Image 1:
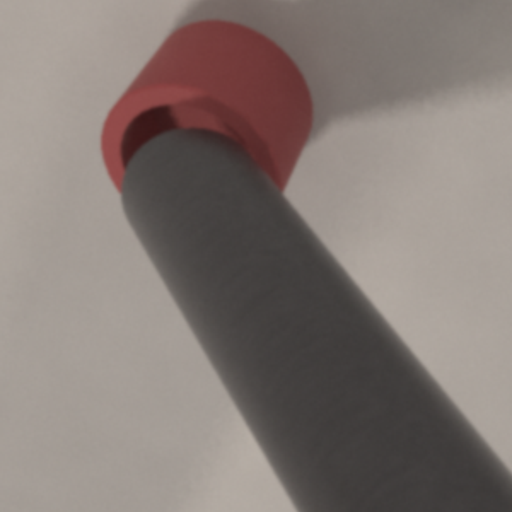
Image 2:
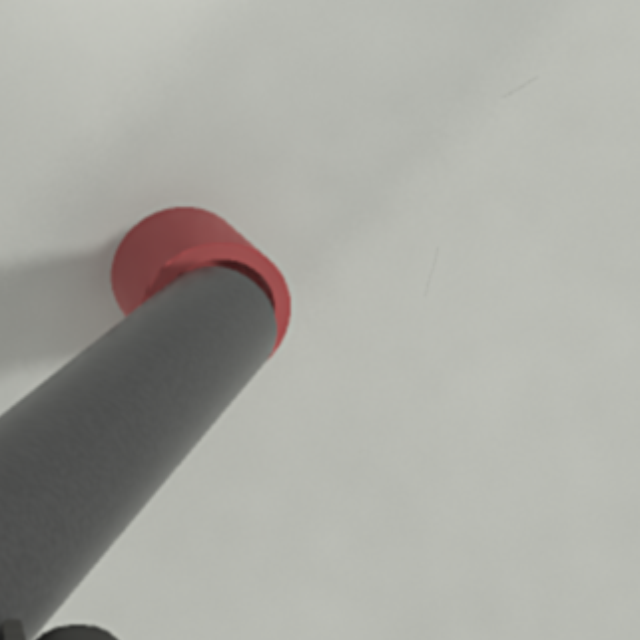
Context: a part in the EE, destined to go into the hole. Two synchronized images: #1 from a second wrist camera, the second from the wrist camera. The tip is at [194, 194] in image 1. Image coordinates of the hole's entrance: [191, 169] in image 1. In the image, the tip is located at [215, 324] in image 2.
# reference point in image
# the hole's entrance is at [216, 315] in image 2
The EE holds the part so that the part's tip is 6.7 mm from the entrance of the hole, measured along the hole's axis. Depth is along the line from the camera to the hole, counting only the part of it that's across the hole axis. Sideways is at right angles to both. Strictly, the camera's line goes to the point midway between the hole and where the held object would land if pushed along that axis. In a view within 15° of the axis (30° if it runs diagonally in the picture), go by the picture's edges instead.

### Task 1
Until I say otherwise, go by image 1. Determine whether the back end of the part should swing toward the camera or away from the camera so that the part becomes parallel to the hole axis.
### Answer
Away

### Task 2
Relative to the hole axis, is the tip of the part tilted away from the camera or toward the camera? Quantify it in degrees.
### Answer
Away, 22.1°

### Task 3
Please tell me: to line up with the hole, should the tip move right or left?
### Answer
Left

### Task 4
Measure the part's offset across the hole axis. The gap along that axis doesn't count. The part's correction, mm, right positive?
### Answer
-2 mm

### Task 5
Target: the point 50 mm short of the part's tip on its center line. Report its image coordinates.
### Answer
[313, 364]

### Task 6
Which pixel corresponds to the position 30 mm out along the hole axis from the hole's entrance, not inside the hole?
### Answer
[127, 276]

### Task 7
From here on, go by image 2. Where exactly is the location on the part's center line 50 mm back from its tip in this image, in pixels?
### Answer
[113, 422]

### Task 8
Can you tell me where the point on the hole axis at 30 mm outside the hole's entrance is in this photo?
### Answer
[272, 380]

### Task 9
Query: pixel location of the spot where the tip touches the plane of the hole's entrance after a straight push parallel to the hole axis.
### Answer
[204, 311]

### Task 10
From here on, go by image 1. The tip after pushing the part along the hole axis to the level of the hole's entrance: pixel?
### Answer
[206, 172]
